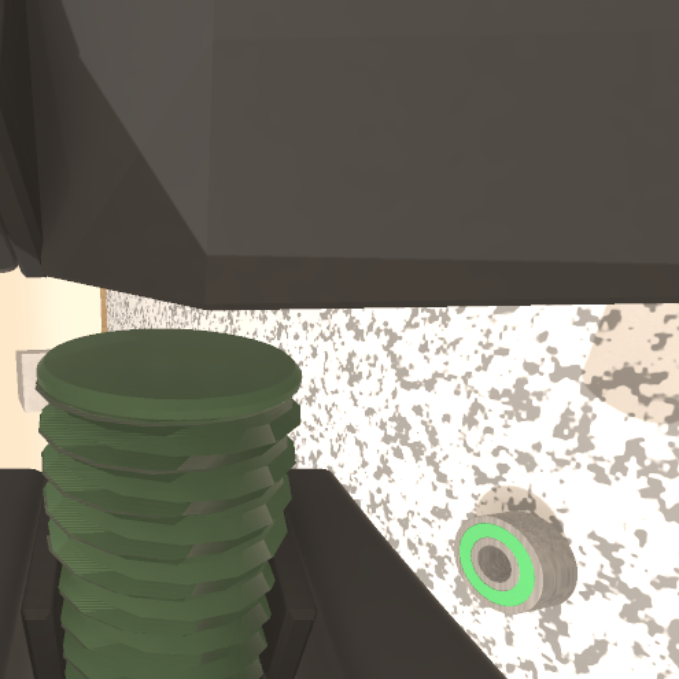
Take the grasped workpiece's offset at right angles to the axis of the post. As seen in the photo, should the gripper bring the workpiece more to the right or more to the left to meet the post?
It should bring it more to the left.

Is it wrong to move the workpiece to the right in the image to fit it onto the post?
Yes

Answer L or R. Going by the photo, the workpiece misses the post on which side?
R

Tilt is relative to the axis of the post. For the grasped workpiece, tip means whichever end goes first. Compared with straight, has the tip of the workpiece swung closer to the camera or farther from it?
closer

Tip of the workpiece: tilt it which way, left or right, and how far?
2° to the left
